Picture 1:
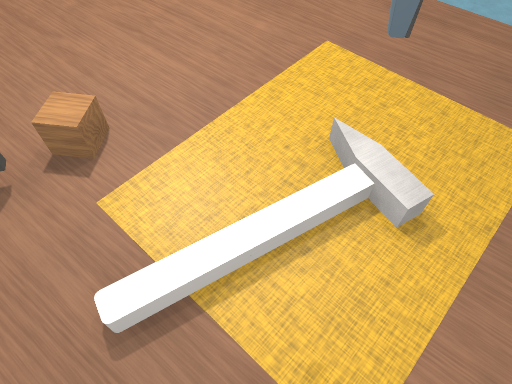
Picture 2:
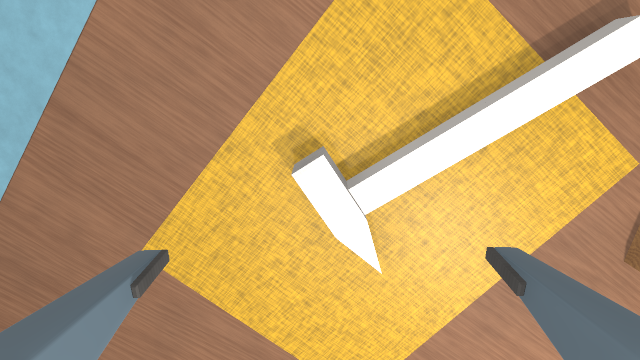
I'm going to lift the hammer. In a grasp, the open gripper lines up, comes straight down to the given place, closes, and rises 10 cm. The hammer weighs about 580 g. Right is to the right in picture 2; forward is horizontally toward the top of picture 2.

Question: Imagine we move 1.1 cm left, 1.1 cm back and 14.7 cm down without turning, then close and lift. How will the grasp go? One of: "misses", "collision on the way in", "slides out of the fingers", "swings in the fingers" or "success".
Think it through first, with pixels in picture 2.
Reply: Open fingertips: [244, 162] and [376, 160]
Their height above the table: 2.3 cm
Way in: clear.
The fingers overlap it by 0.5 cm from their tips.
They meet a corner or a slope.
That's too steep for friction to hold.
Answer: slides out of the fingers

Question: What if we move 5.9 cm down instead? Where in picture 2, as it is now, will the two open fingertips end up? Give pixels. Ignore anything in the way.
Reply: [223, 189] and [428, 187]
